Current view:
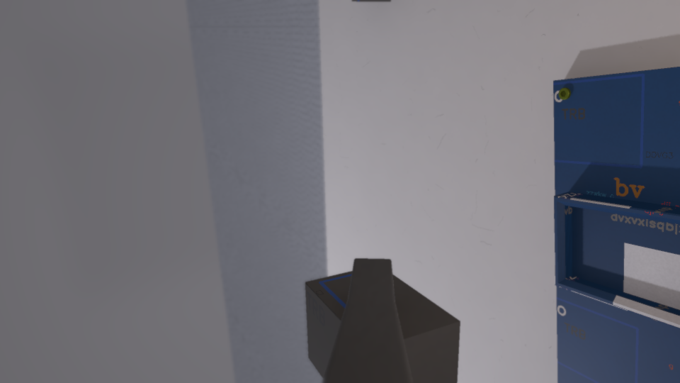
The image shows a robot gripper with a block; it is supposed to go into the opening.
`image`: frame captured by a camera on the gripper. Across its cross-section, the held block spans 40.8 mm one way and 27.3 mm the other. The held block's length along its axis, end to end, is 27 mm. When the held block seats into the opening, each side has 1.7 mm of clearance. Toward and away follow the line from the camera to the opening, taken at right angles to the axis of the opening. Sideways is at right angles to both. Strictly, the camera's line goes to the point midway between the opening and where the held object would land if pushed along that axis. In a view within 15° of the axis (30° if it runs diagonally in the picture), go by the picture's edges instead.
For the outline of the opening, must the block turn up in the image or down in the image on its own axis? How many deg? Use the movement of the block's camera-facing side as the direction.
up, 5°
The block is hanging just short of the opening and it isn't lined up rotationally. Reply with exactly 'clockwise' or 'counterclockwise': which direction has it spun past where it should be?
clockwise
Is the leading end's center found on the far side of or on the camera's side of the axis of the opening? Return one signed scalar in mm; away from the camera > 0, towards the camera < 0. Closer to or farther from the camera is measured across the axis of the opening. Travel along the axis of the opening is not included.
15
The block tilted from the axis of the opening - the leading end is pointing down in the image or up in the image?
down
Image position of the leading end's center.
(414, 329)
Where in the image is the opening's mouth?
(617, 257)
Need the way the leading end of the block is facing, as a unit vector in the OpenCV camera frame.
[0.90, -0.13, 0.42]
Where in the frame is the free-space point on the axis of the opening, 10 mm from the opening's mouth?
(599, 265)
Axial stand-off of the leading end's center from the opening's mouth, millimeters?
79 mm
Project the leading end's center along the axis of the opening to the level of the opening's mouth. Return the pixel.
(581, 264)
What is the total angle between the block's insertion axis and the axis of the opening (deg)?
3°
